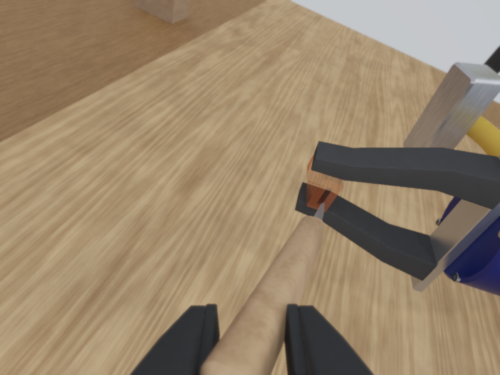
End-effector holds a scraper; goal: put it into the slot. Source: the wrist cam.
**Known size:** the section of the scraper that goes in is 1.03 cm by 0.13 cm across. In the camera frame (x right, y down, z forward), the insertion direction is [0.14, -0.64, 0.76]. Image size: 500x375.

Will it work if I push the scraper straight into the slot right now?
No. Tilt the scraper's tail end 9.0 degrees right and 26.7 degrees away from the camera, pivoting on its tip. Turn it 20.8 degrees clockwise, as seen from its tail end. Shift the scraper 0.8 mm right and 1.8 mm towards the camera. Then guide it straight in.

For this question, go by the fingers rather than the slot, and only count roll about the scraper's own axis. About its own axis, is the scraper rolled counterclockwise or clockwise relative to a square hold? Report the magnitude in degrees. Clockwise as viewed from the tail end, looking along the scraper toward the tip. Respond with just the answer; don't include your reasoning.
clockwise, 4.3 degrees

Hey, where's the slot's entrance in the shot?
[324, 196]

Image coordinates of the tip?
[323, 209]

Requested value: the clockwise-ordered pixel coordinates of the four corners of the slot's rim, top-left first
[327, 187], [332, 189], [321, 205], [316, 203]

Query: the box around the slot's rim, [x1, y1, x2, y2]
[316, 187, 332, 205]

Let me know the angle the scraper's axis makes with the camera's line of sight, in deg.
18.6 degrees

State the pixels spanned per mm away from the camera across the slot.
1.5

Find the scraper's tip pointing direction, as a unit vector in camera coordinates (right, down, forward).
[0.36, -0.23, 0.91]

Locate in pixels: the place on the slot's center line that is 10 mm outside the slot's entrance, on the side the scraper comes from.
[325, 209]

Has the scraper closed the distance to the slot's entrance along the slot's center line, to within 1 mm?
no

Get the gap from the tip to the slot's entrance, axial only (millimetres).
7.8 mm

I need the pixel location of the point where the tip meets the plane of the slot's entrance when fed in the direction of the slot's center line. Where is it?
[322, 199]
